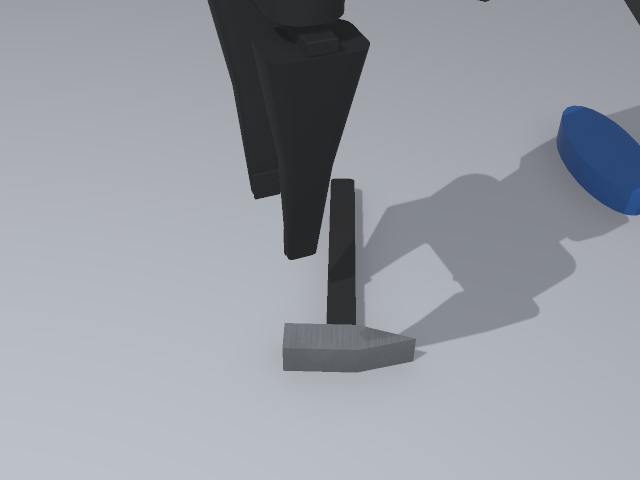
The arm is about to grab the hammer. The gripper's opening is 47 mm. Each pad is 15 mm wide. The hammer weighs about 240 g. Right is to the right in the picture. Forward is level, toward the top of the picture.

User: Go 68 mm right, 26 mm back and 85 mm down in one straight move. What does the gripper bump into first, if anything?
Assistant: Nothing
